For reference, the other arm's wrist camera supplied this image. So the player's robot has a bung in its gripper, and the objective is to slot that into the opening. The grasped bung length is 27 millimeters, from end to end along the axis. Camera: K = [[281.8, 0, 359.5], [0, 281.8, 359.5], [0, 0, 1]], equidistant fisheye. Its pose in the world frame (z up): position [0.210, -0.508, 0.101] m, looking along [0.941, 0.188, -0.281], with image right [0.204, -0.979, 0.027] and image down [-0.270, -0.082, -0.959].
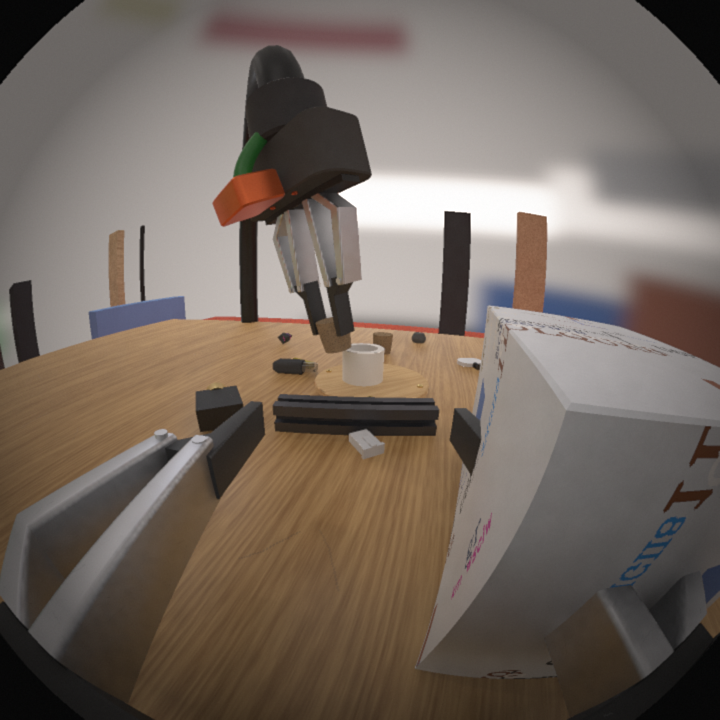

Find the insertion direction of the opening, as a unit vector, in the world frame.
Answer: [0.00, 0.00, -1.00]
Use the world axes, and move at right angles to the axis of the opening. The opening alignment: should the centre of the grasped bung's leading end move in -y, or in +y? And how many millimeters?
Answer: -y, 18.5 mm
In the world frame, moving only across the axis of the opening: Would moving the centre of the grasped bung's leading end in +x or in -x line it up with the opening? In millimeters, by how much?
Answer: Can't tell exactly from this view: somewhere between 18.0 mm +x and 31.0 mm +x. A closer look or another angle would help.
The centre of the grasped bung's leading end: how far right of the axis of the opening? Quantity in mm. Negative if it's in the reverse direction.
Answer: -22.8
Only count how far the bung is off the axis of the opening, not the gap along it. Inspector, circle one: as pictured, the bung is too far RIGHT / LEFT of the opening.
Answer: Left
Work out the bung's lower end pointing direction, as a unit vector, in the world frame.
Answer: [0.09, -0.21, -0.97]
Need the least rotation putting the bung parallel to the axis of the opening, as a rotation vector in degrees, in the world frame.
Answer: [12, 5, 0]
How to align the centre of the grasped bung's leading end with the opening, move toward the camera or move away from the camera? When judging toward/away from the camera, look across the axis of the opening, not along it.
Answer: away
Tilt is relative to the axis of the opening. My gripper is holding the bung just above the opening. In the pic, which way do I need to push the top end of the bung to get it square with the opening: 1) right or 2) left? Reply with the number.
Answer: 1
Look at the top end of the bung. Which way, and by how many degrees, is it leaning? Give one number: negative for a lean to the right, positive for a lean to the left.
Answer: +13°
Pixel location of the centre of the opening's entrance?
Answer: (363, 347)
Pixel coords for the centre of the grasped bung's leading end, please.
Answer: (338, 348)
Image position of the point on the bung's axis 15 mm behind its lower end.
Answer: (334, 332)
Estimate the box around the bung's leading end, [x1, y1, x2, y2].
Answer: [325, 344, 351, 353]
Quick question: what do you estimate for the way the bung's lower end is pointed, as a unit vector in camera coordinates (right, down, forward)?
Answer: [0.20, 0.93, 0.32]
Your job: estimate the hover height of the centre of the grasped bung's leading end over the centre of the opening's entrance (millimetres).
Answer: 2.8 mm
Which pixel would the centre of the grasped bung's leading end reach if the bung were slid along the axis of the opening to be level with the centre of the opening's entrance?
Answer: (338, 351)
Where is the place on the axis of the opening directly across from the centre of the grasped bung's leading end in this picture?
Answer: (363, 344)
